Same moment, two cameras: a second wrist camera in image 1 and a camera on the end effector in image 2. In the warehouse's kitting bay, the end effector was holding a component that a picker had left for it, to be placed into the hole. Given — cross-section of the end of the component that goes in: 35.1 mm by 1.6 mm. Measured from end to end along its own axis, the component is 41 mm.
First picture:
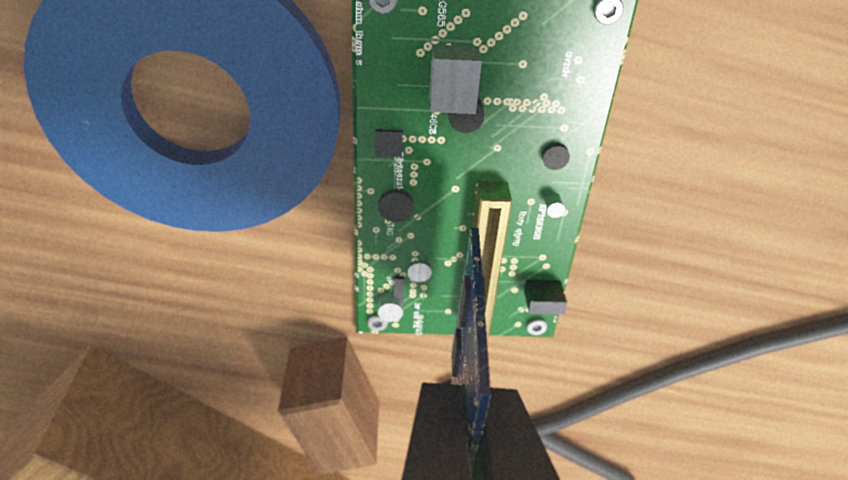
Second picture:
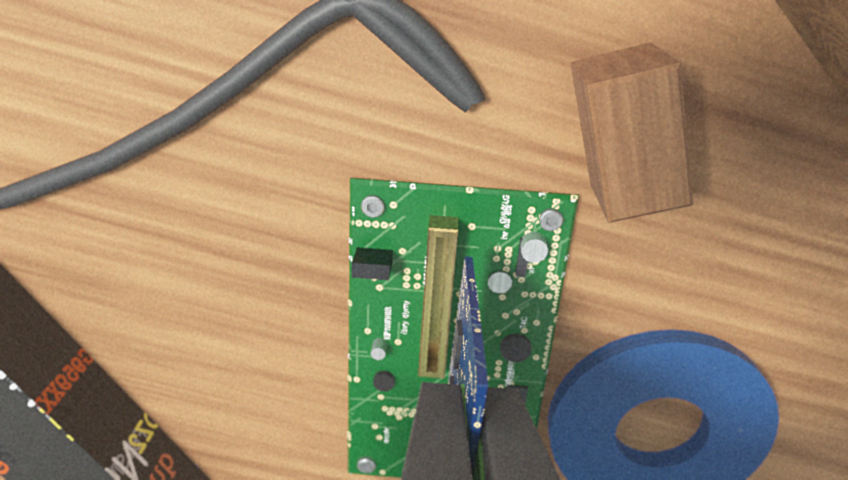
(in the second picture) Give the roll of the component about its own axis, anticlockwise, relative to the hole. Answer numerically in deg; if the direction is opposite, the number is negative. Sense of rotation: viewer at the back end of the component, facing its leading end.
-2
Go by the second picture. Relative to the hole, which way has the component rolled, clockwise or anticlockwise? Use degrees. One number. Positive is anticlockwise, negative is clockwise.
-2
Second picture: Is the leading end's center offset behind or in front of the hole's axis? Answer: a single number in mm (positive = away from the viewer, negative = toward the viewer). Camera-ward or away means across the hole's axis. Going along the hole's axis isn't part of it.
0.4
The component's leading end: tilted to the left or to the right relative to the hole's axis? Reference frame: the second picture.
Left
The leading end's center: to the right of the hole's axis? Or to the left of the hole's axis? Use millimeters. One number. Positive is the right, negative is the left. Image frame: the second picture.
5.1
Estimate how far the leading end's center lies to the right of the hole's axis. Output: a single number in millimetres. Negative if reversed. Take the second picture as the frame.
5.1
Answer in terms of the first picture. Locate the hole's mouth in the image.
(485, 275)
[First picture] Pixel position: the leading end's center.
(464, 293)
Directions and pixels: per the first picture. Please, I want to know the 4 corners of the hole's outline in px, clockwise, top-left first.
(488, 207), (502, 208), (482, 333), (471, 333)
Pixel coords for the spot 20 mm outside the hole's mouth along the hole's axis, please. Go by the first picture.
(495, 342)
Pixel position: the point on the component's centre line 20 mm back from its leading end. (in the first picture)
(466, 366)
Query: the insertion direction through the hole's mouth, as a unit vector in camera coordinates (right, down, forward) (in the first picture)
[-0.02, -0.61, 0.79]
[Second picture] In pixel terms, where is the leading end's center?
(459, 326)
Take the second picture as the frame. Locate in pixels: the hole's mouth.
(436, 308)
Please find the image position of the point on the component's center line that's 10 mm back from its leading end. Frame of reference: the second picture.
(461, 354)
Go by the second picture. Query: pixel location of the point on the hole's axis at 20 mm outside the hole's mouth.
(433, 362)
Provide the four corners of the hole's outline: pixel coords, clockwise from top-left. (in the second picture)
(436, 236), (448, 237), (437, 372), (426, 371)
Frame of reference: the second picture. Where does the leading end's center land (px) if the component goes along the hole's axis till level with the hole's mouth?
(459, 311)
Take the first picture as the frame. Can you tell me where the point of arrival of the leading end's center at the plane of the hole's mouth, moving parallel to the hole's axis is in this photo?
(462, 274)
